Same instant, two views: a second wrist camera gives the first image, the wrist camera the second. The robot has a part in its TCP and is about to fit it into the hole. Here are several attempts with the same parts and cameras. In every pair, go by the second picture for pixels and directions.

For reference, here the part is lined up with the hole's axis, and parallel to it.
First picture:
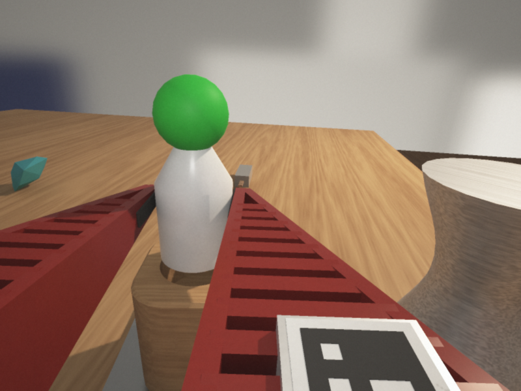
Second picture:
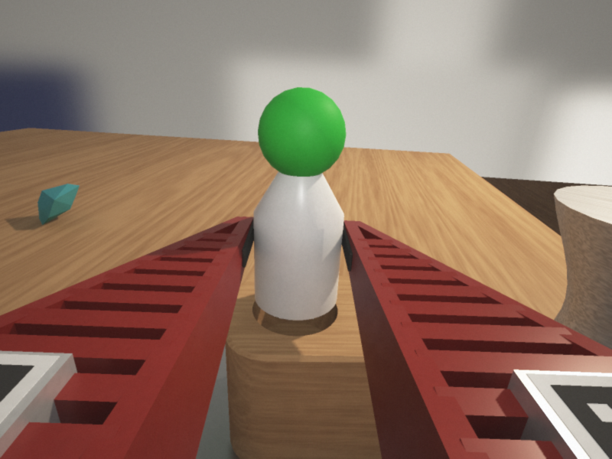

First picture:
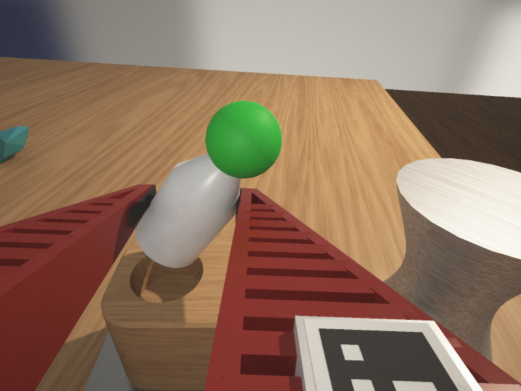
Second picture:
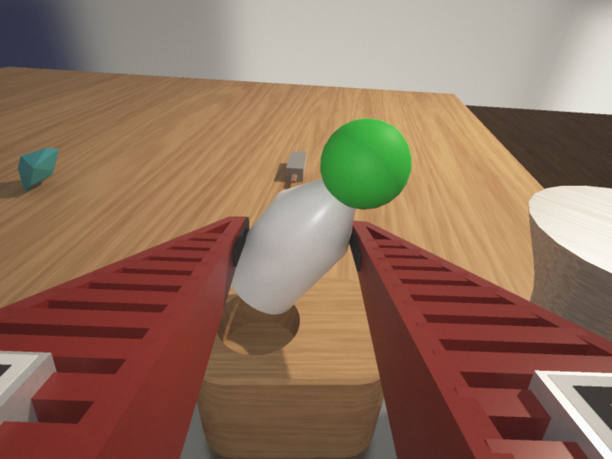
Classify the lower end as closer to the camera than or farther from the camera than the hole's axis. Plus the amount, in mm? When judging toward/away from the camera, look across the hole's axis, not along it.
5.2 mm farther
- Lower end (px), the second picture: (260, 280)
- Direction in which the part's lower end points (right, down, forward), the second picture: [-0.59, 0.67, 0.45]

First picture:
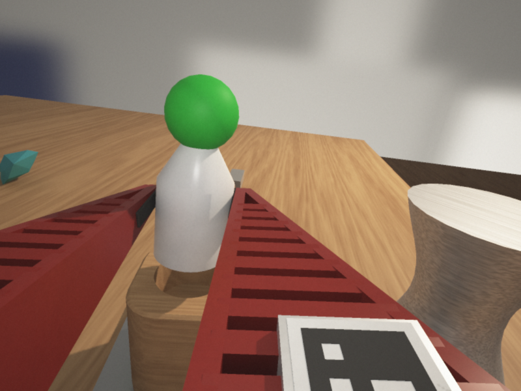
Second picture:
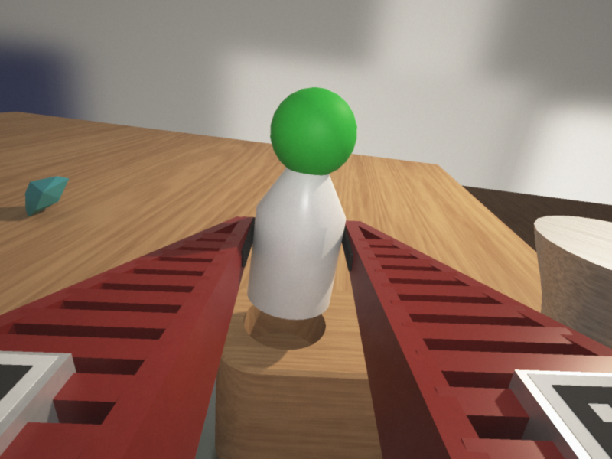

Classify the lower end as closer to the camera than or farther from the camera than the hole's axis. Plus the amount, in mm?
2.9 mm closer
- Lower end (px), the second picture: (288, 296)
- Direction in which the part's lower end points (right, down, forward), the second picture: [-0.14, 0.94, 0.32]

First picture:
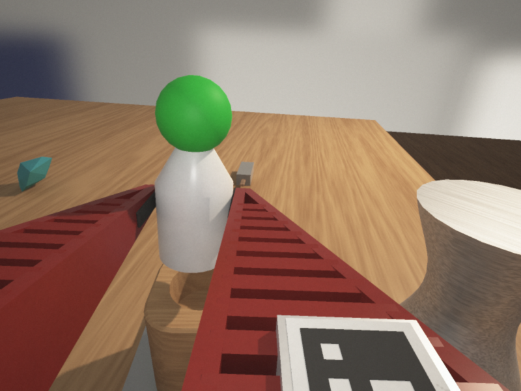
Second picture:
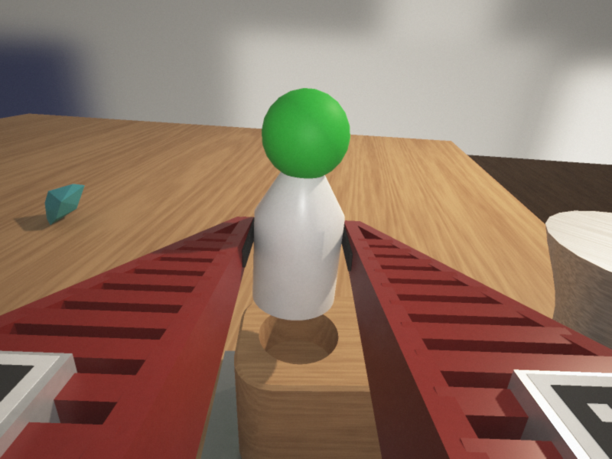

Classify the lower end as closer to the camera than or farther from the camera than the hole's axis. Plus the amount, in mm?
2.1 mm closer
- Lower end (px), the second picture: (293, 295)
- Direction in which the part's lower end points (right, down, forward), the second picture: [-0.07, 0.92, 0.39]

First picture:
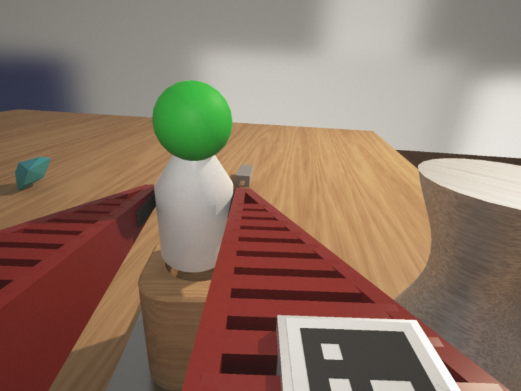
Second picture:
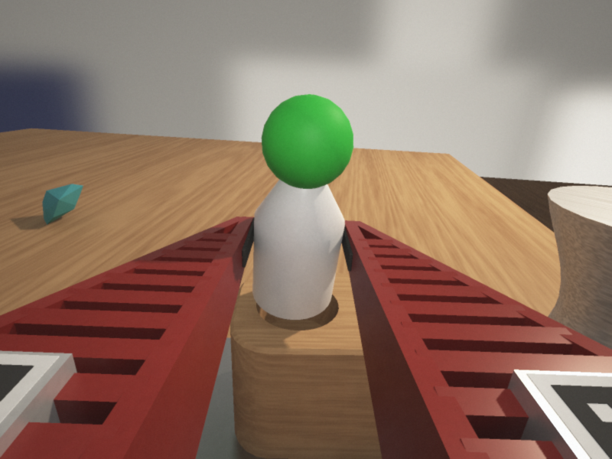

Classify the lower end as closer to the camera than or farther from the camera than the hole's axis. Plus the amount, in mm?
0.1 mm closer
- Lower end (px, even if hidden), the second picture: (292, 290)
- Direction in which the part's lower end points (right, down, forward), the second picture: [-0.09, 0.85, 0.53]

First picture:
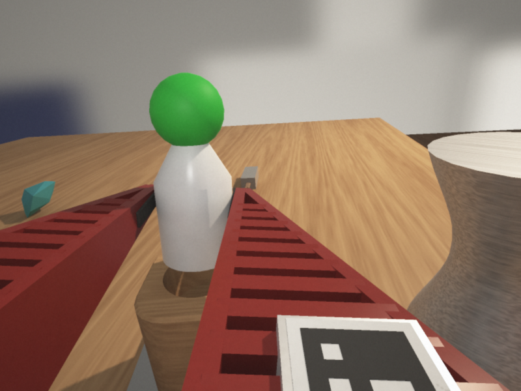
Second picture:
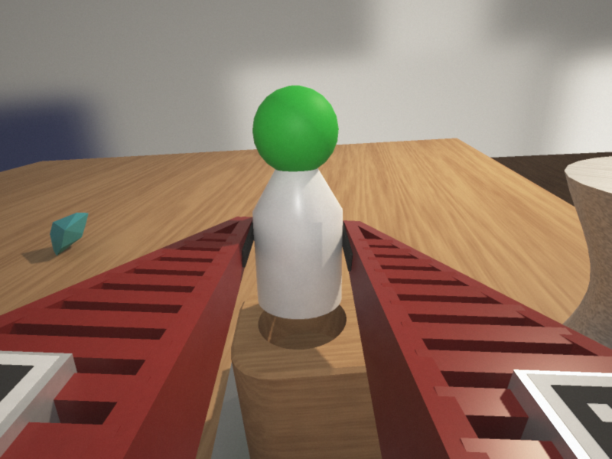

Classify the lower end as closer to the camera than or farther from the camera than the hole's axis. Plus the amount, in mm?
2.7 mm farther
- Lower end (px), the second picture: (299, 297)
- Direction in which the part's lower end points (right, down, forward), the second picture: [0.02, 0.96, 0.29]
